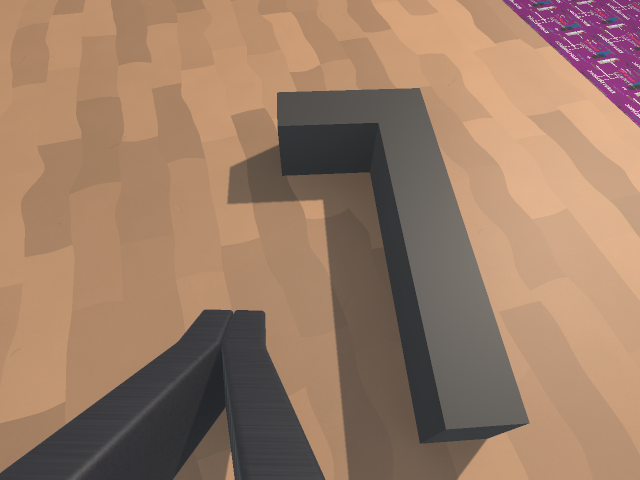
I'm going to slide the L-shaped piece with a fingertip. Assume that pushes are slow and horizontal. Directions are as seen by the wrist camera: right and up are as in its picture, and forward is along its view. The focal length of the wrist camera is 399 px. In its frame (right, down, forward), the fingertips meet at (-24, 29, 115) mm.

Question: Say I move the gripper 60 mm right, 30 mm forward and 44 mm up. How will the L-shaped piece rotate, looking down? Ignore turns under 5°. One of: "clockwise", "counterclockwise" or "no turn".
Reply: counterclockwise
